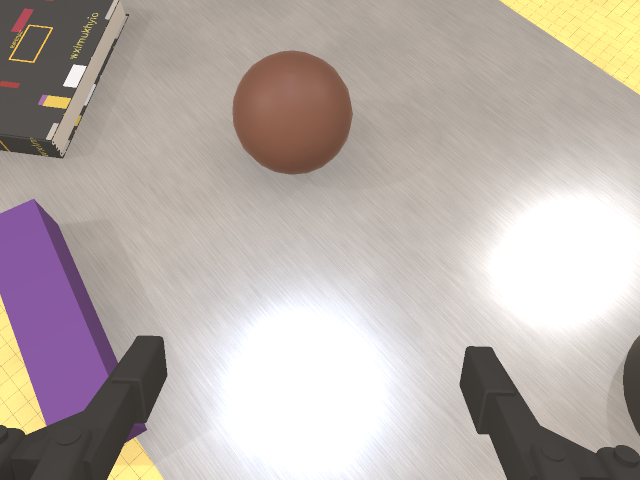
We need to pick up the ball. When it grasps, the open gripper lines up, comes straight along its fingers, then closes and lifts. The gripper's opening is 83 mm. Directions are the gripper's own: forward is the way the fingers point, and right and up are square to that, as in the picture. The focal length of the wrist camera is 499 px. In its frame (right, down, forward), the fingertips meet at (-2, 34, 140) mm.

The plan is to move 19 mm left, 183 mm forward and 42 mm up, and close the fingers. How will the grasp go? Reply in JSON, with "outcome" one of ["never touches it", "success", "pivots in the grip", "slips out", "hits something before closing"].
{"outcome": "success"}
